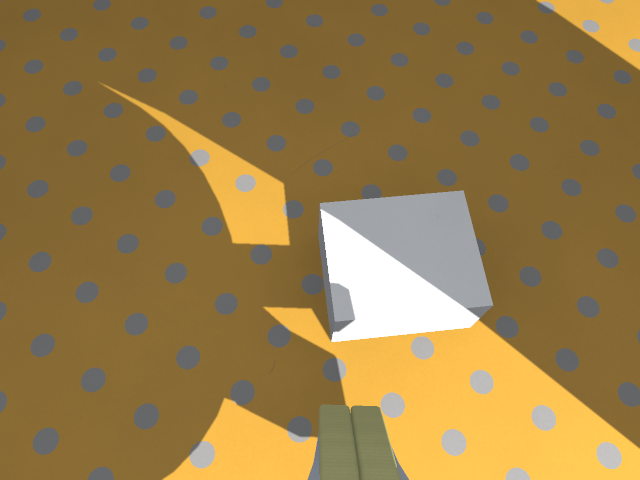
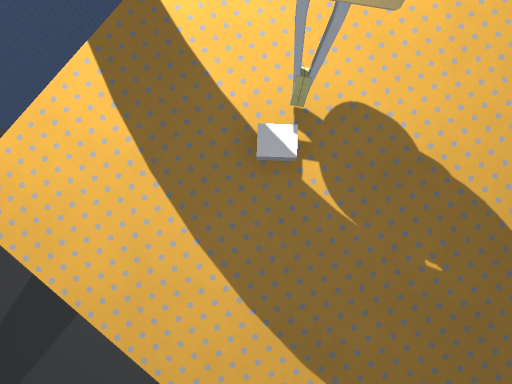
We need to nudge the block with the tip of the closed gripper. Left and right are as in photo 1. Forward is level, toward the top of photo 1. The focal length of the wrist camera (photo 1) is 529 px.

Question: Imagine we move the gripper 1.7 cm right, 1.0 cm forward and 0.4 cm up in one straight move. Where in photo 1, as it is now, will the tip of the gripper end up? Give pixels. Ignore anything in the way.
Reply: [415, 392]

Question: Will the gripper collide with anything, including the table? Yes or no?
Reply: No

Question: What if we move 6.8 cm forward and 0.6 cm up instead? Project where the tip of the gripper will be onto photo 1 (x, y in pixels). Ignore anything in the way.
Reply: [344, 185]
